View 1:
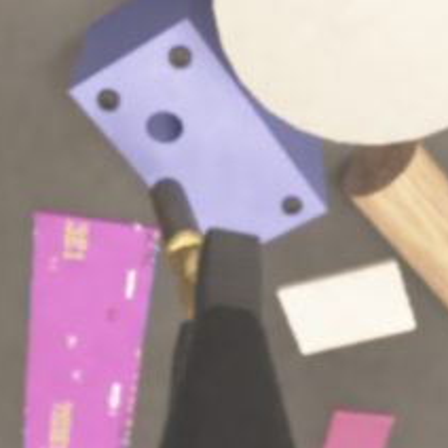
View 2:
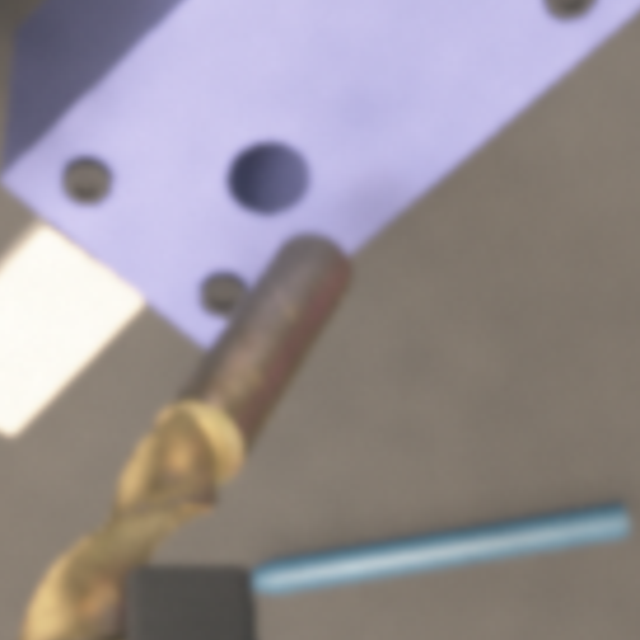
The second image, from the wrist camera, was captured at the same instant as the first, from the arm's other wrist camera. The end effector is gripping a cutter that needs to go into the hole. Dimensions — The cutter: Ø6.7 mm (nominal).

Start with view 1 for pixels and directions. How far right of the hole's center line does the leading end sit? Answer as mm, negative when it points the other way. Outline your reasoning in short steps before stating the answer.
Leading end at [166, 193], hole at [164, 127]
Gap along the axis ≈ 18.2 mm
Pushed straight in, it lands at [173, 141]
Its miss has a component of 10.3 px right
Scale that way ≈ 4.99 px/mm
Offset = 10.3 / 4.99 = 2.1 mm
So: 2.1

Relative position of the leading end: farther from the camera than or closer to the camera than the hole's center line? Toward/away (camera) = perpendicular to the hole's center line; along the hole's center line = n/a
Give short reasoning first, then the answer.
View 1: leading end at [166, 193], hole at [164, 127]
View 2: leading end at [314, 266], hole at [268, 178]
Let g be the gap along the axis, d the offset away from view 1's camera, and s the offset to the right in view 1
s ≈ 2.1 mm
In view 1 it looks 12.1 mm out along the axis: 0.52 g + 0.85 d - 0.01 s = 12.1
In view 2 it looks 3.2 mm across the axis (right is positive): 1.0 d + 0.04 s = 3.2
Solving: g = 18.2 mm, d = 3.1 mm
So: Farther

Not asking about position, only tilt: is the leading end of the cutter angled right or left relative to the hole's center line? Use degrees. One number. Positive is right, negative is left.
-8

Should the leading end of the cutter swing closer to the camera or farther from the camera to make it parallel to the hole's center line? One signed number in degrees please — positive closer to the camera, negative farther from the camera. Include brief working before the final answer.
Leading end at [166, 193]
30 mm back along its center line: [186, 249]
If it were straight, that would be at [153, 298]
The difference has a component of 45.6 px closer to the camera
At about 4.73 px/mm, that's 45.6 / 4.73 = 9.6 mm
Its back end leans asin(9.6 / 30) = 19° that way, so its leading end points farther from the camera
So: 19
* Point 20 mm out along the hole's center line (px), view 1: [156, 184]
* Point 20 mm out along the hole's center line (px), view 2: [279, 302]
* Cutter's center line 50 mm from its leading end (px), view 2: [103, 589]
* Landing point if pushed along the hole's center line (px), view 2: [302, 155]

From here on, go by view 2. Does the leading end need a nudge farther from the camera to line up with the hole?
Yes
